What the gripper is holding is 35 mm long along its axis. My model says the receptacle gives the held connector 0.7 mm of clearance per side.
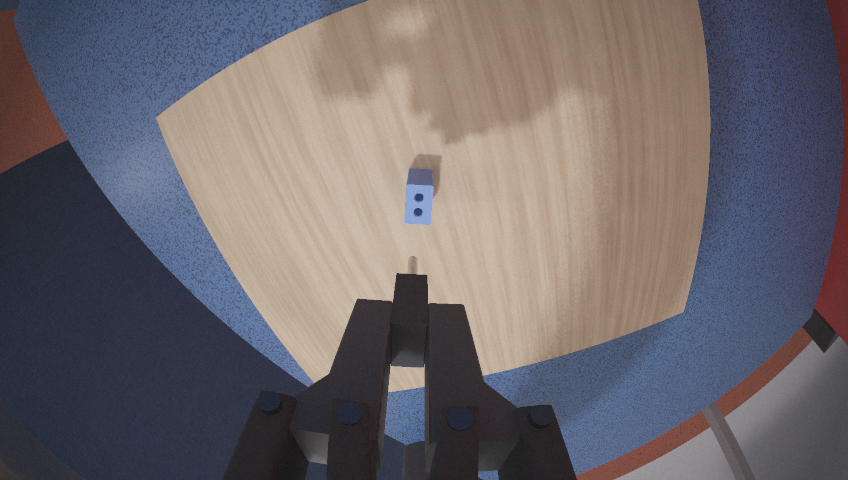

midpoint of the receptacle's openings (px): (418, 205)

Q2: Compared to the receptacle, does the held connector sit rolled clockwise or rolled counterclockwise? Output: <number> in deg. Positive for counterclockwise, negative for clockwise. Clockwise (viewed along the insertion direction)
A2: 0.0
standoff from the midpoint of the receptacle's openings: 60.0 mm
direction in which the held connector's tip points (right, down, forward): [-0.01, -0.50, 0.87]

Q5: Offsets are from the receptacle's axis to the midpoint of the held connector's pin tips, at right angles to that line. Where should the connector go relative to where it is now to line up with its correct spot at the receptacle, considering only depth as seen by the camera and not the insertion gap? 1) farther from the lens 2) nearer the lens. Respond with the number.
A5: 1
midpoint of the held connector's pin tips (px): (412, 269)
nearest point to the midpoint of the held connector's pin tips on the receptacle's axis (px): (415, 274)
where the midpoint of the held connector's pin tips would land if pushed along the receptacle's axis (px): (416, 201)
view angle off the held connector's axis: 34.7°

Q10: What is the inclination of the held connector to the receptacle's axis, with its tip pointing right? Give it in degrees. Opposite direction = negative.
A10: 0.0

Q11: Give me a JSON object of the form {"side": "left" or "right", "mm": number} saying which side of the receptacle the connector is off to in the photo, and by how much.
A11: {"side": "left", "mm": 1.1}
